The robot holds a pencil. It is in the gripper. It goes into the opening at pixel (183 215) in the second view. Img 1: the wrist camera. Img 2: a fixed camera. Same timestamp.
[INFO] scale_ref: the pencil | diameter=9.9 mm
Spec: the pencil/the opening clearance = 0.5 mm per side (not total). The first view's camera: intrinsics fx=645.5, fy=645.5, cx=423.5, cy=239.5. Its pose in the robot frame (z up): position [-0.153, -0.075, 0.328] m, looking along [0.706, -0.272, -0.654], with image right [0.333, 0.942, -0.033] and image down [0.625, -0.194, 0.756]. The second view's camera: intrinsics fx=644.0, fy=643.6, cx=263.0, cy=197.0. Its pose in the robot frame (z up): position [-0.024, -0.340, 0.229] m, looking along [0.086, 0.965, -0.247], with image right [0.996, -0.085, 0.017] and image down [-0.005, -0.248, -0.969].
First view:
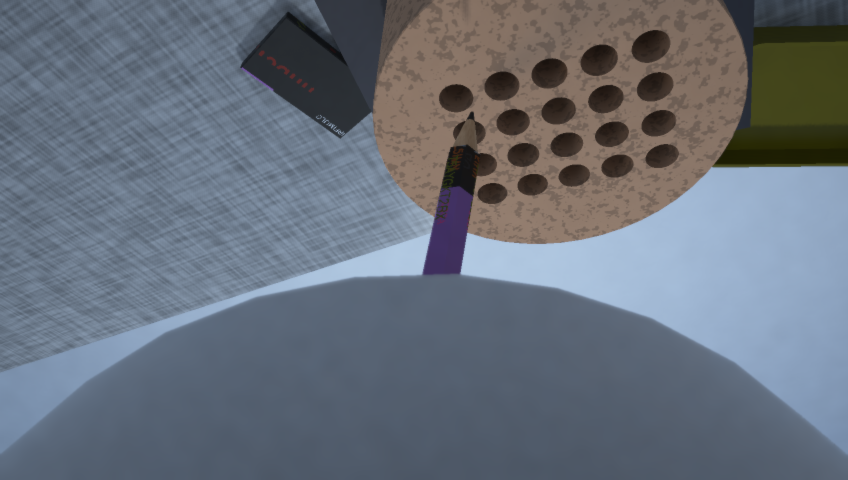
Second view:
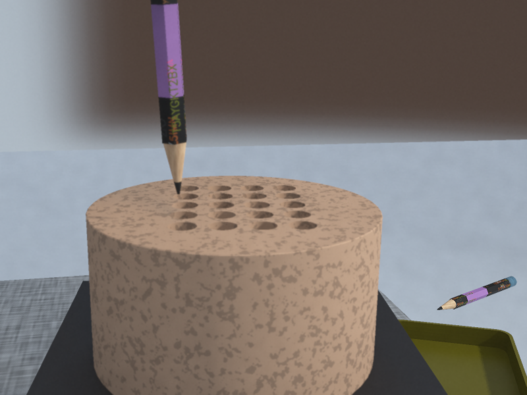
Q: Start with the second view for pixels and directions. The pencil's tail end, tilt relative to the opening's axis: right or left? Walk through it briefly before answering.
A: Leading end at (178, 193)
50 mm back along its center line: (168, 58)
If it were straight, that would be at (176, 56)
The difference has a component of 7.6 px left
At about 2.91 px/mm, that's 7.6 / 2.91 = 2.6 mm
Its tail end leans asin(2.6 / 50) = 3° that way, so its leading end points right
Answer: left
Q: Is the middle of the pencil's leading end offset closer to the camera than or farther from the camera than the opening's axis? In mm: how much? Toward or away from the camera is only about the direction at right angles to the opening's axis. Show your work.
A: The second view: leading end at (178, 193), opening at (183, 215)
The first view: leading end at (472, 112), opening at (501, 86)
Let g be the gap along the axis, d the offset away from the second view's camera, and s the offset to the right in the second view
s ≈ -1.7 mm
In the second view it looks 7.9 mm out along the axis: 0.96 g + 0.27 d = 7.9
In the first view it looks -9.5 mm across the axis (right is positive): 0.97 d + 0.23 s = -9.5
Solving: g = 10.9 mm, d = -9.4 mm
Answer: closer, 9.4 mm
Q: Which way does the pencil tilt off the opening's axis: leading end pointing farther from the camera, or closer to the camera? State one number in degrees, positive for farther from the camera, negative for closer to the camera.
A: 7
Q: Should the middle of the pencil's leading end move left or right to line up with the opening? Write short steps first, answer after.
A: Leading end at (178, 193), opening at (183, 215)
Gap along the axis ≈ 10.9 mm
Pushed straight in, it lands at (179, 222)
Its miss has a component of 4.6 px left
Scale that way ≈ 2.63 px/mm
Offset = 4.6 / 2.63 = 1.7 mm
Answer: right
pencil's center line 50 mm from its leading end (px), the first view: (448, 234)
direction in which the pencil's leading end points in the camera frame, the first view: [0.17, -0.74, 0.65]
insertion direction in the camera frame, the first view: [0.03, -0.76, 0.65]
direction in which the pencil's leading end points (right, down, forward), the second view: [0.02, 0.93, 0.37]
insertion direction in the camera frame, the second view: [-0.02, 0.97, 0.25]
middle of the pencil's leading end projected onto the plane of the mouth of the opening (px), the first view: (471, 90)
